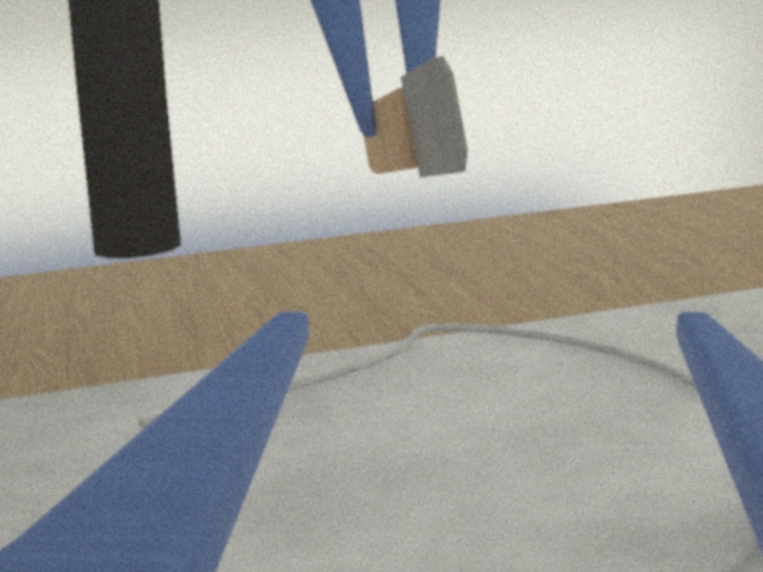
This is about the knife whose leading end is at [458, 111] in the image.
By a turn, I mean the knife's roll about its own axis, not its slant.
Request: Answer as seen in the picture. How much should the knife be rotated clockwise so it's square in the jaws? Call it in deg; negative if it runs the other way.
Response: 6
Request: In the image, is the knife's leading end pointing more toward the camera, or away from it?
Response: Toward
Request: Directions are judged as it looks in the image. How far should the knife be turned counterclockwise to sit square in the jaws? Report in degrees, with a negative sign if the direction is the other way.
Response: -6
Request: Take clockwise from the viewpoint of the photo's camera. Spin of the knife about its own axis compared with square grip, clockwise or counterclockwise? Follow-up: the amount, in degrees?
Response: Counterclockwise, 6 degrees
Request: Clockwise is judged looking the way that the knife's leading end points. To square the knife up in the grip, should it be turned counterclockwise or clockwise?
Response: Counterclockwise
